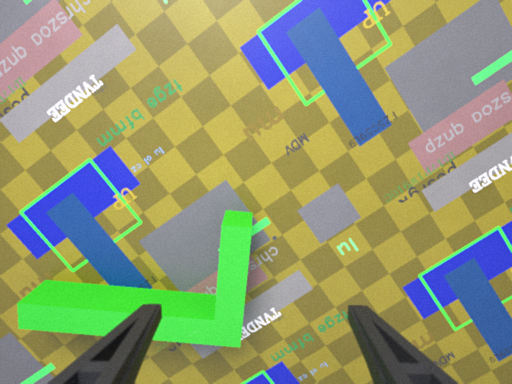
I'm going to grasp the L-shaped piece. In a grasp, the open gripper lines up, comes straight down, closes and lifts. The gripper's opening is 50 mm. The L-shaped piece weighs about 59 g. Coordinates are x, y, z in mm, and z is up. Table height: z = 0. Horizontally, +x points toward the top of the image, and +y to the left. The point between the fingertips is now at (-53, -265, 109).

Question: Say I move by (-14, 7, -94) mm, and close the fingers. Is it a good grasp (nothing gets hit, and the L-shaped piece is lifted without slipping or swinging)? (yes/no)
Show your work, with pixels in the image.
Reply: Open fingertips: (194, 237) and (290, 238)
Their height above the table: 15 mm
Way in: clear.
The fingers overlap it by 11 mm from their tips.
Width at the pads: 14 mm
Once gripped, the pads press on it about 5° from head-on.
Weight: about 59 g
Center of mass: (167, 297), 52 mm horizontally from the middle of where it's gripped
The pads can hold that.
Answer: yes

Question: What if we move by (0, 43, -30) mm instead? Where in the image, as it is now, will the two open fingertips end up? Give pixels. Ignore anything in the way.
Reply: (61, 264) and (204, 265)

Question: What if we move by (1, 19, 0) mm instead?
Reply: (92, 307) and (278, 308)
